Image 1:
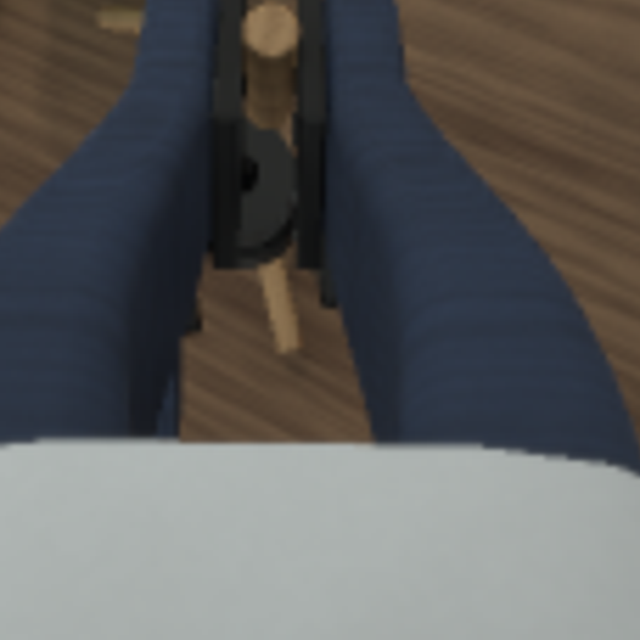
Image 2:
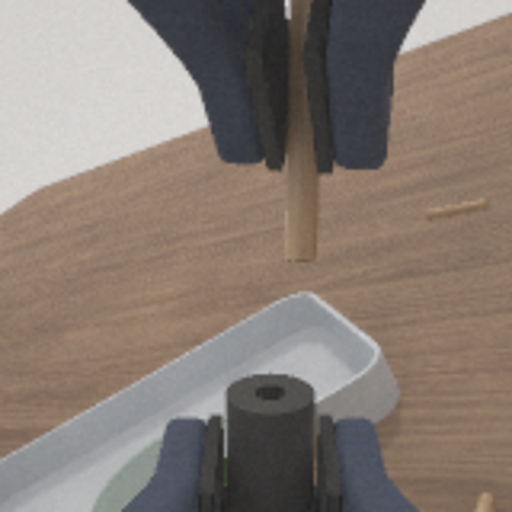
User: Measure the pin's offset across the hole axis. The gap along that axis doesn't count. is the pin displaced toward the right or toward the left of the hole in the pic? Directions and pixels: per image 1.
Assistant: toward the right
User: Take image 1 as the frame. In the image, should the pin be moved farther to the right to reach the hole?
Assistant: No
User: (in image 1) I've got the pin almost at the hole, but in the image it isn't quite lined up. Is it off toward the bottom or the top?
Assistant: top
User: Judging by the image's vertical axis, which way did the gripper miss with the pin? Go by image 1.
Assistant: Up
